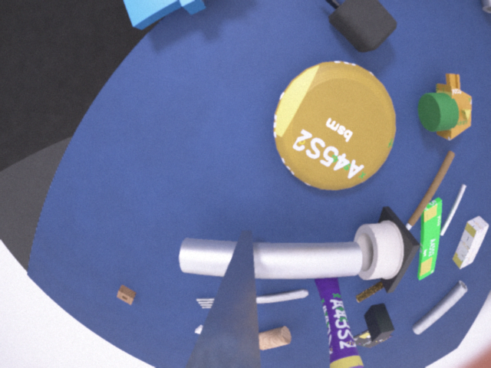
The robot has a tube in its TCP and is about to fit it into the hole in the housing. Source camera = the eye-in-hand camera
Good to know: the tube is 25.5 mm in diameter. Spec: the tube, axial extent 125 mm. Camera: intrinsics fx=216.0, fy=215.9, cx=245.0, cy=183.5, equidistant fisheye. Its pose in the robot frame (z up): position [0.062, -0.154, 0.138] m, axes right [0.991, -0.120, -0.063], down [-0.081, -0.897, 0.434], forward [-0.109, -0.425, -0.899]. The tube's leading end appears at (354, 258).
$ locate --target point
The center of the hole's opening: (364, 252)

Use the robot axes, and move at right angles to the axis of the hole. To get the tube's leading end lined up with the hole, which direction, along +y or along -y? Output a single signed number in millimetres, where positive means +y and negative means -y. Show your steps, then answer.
Move toward the bottom of the picture ≈ -4.2 mm, along [-0.07, -0.70, 0.71]
Move to the far side ≈ 4.2 mm, along [-0.07, -0.71, -0.70]
y: -4.2 × -0.7 + 4.2 × -0.71 = 0.0 mm
Answer: 0.0

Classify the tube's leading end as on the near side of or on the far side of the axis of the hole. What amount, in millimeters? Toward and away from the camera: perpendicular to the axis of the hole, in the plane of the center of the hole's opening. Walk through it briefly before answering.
Leading end at (354, 258), hole at (364, 252)
Gap along the axis ≈ 10.8 mm
Pushed straight in, it lands at (366, 257)
Its miss has a component of 2.4 px to the near side
Scale that way ≈ 0.58 px/mm
Offset = 2.4 / 0.58 = 4.1 mm
Answer: near side, 4.1 mm

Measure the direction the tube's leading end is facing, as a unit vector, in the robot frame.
[0.99, -0.12, 0.00]

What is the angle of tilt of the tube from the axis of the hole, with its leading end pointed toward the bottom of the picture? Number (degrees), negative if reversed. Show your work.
Leading end at (354, 258)
50 mm back along its center line: (289, 260)
If it were straight, that would be at (289, 262)
The difference has a component of 1.1 px toward the top of the picture
At about 1.39 px/mm, that's 1.1 / 1.39 = 0.8 mm
Its tail end leans asin(0.8 / 50) = 1° that way, so its leading end points toward the bottom of the picture
Answer: +1

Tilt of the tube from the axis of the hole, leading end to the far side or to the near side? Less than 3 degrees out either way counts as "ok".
ok
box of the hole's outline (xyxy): [356, 232, 373, 271]
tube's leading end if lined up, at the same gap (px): (352, 253)
